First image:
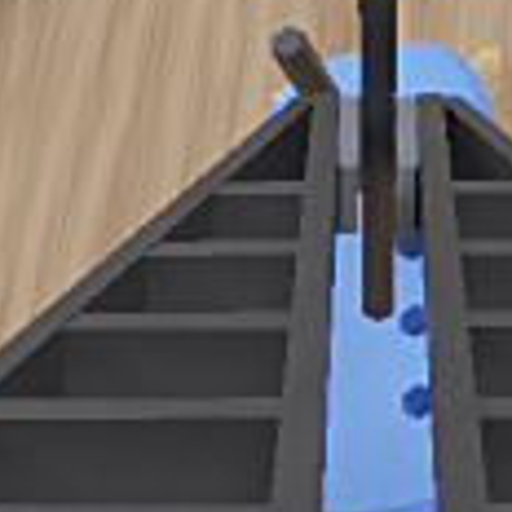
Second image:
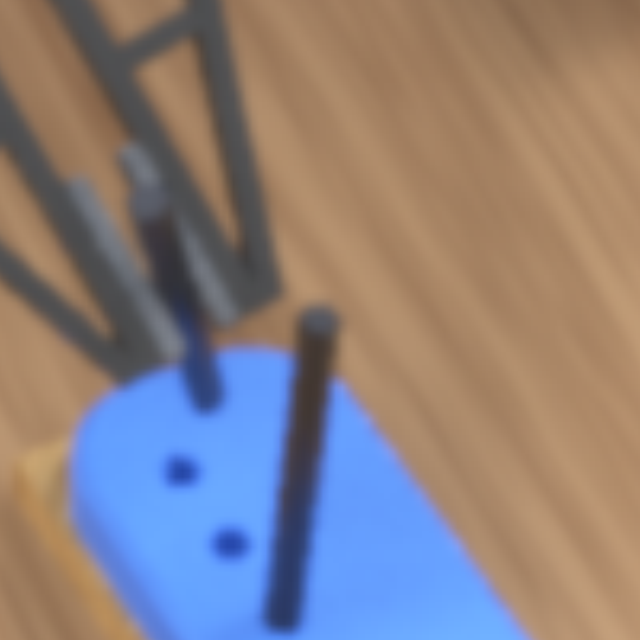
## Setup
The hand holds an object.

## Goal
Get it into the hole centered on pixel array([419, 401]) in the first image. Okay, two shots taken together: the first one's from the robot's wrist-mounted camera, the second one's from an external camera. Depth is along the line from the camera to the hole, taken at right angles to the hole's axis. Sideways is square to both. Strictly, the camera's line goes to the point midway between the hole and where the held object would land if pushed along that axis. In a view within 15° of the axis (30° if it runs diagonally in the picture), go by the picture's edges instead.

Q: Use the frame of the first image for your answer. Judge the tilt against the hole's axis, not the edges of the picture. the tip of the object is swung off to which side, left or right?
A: left
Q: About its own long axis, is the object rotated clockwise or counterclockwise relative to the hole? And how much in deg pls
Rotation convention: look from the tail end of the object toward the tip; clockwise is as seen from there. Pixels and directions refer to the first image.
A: Hard to tell from this view: somewhere between 8 degrees clockwise and 25 degrees counterclockwise. A closer look or another angle would help.
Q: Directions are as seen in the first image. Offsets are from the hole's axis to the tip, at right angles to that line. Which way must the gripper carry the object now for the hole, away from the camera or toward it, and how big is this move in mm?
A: Toward the camera, 2.6 mm.
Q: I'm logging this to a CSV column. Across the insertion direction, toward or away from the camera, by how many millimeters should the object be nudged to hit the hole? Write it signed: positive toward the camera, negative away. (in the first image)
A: 2.6
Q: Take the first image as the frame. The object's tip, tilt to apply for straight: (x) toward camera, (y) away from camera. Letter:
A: y
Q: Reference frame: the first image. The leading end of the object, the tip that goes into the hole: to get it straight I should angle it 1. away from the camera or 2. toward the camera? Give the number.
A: 1
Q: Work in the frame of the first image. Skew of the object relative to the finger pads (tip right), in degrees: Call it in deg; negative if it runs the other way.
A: 0
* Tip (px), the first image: (378, 309)
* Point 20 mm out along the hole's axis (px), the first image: (349, 303)
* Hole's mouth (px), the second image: (180, 471)
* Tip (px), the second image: (207, 398)
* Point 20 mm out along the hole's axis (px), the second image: (196, 306)
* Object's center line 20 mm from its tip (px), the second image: (178, 303)
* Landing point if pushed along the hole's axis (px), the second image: (196, 500)
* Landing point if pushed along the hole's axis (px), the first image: (420, 369)
